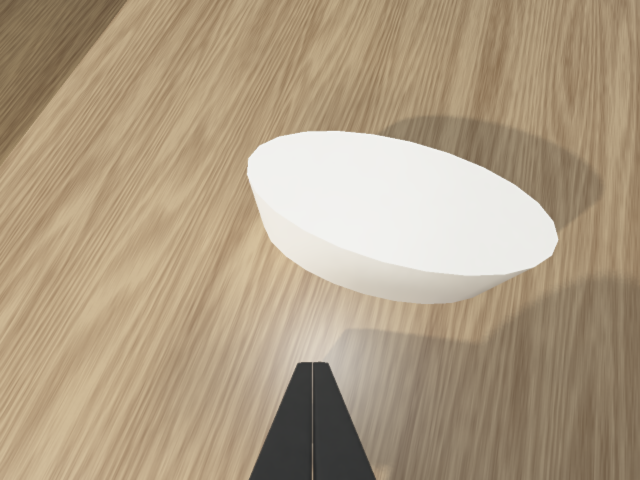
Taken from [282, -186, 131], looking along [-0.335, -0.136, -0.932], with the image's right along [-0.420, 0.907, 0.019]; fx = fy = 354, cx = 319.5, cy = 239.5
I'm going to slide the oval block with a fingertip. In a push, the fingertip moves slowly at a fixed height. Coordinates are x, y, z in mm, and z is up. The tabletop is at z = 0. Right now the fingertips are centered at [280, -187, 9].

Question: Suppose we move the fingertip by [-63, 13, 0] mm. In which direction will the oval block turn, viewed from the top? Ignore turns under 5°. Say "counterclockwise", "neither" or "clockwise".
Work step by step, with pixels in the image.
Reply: The push goes from [312, 368] to [415, 222].
In the image, it goes mostly up.
The center of mass is at [384, 224]. Projected to the push's height, it's at [379, 236].
The push's line passes right of the center of mass.
Pushing up, right of the center of mass, turns it counterclockwise.
Answer: counterclockwise
